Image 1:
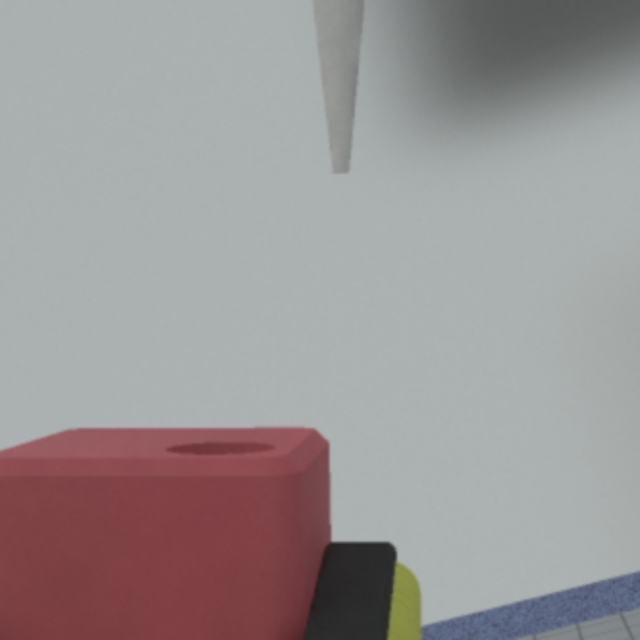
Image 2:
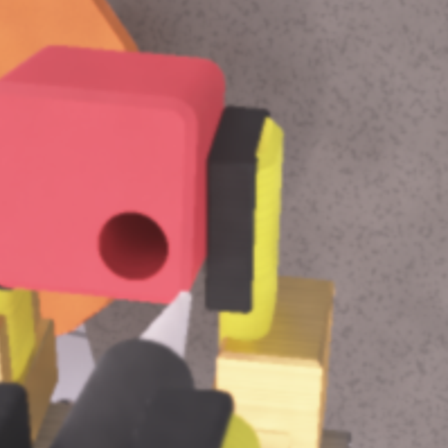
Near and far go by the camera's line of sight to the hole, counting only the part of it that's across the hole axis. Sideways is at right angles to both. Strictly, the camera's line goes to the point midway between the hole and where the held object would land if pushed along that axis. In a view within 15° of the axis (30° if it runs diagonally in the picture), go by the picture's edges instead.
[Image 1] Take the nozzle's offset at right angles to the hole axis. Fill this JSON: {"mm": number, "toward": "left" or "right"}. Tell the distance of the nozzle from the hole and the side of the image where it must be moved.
{"mm": 13.8, "toward": "left"}
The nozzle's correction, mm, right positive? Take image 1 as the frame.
-13.8 mm
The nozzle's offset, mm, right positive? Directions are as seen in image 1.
13.8 mm
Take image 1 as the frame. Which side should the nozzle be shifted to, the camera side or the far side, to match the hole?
The camera side, 1.0 mm.
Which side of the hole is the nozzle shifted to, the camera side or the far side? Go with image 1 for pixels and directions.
The far side, 1.0 mm.
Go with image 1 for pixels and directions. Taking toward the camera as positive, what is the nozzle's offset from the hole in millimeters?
-1.0 mm
